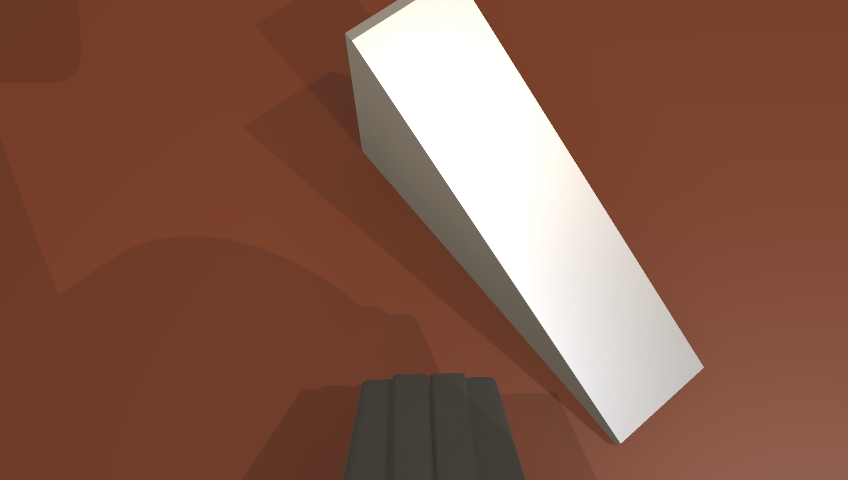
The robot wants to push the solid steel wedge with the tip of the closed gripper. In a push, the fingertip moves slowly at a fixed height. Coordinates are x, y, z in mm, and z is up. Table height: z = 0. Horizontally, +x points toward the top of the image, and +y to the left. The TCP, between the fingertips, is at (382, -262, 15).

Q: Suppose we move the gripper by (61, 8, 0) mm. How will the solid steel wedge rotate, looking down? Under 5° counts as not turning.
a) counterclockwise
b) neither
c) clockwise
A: c
